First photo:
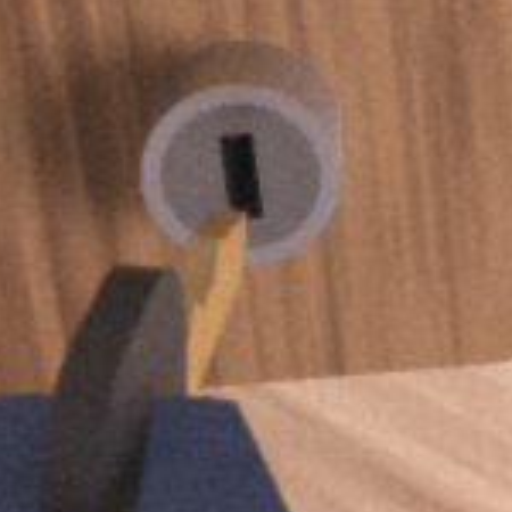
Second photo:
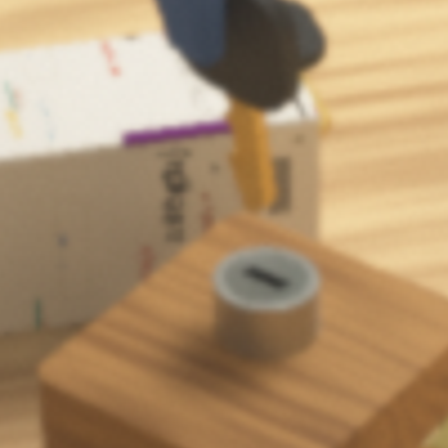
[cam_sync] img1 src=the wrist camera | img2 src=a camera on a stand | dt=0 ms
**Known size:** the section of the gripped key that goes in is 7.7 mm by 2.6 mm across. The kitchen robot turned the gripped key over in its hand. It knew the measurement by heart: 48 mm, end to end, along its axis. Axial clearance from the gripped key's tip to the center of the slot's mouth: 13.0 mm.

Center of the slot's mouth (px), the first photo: (241, 177)
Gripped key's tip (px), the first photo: (230, 223)
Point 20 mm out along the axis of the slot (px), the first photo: (229, 287)
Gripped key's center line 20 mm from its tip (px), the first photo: (175, 350)
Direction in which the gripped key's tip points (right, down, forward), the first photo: [0.17, -0.46, 0.87]
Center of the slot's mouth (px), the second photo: (266, 278)
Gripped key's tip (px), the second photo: (254, 207)
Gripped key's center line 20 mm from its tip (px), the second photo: (242, 112)
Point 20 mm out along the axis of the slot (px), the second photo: (265, 175)
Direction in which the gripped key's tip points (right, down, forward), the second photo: [0.16, 0.82, 0.55]
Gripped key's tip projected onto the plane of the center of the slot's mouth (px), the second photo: (255, 273)
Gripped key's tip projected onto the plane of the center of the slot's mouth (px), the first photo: (237, 155)
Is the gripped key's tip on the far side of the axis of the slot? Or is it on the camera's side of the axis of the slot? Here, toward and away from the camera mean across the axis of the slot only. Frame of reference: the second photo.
Far side
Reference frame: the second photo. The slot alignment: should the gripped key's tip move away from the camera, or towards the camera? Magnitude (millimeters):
1.2 mm towards
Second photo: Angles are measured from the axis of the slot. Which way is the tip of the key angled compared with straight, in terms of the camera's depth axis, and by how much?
Away from the camera, 7°
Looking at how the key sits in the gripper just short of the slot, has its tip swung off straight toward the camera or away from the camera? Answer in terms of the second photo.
Its tip has swung 7° away from the camera.
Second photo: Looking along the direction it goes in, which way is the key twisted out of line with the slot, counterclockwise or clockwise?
It's twisted 7° clockwise out of line.
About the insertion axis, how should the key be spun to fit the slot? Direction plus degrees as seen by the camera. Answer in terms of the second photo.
CCW 7°
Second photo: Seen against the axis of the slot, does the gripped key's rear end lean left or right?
Left
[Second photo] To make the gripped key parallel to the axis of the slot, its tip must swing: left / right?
Left
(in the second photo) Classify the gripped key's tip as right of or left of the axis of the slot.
Left
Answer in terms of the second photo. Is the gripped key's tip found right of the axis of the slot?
No
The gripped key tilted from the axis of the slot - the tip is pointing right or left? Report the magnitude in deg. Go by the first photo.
8° right
